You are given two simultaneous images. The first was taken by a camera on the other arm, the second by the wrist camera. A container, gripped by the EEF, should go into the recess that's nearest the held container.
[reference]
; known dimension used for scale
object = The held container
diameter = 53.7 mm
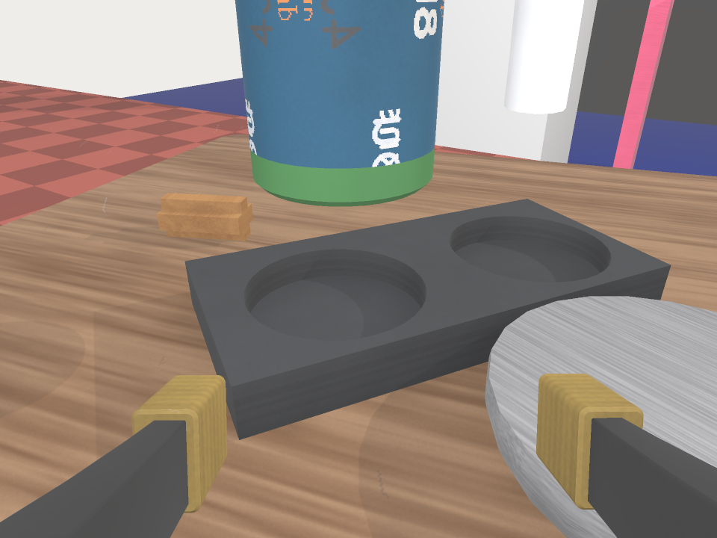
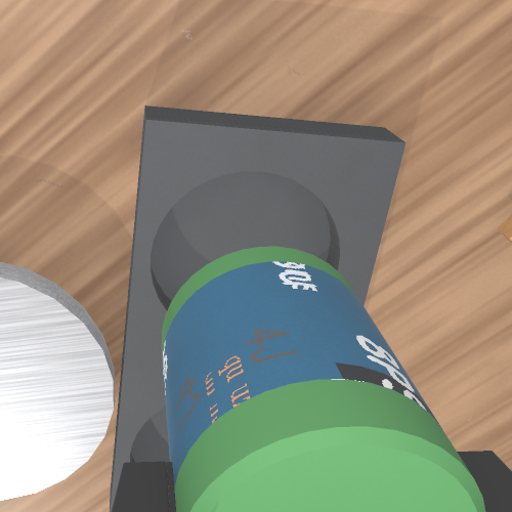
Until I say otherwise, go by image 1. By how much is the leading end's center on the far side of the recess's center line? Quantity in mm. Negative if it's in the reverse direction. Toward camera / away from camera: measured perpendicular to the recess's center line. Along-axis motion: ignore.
-0.4
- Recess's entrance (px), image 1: (335, 287)
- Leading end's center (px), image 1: (343, 177)
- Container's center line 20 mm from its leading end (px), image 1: (342, 109)
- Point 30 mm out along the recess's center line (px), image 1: (333, 203)
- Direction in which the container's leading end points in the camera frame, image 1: [0.00, 0.88, 0.47]
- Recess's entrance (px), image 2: (245, 262)
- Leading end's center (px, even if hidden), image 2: (260, 333)
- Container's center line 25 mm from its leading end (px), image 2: (279, 390)
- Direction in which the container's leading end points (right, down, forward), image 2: [-0.04, -0.41, 0.91]
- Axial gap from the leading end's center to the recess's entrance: 38.5 mm
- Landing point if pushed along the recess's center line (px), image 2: (239, 269)
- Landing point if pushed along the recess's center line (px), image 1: (345, 288)
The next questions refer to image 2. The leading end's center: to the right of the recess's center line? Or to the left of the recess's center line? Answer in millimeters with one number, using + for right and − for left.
-2.7
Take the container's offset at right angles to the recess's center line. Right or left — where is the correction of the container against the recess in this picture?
Right
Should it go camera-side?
Yes.
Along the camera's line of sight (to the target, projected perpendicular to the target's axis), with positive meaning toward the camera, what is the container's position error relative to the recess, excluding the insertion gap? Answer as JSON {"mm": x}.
{"mm": -1.9}
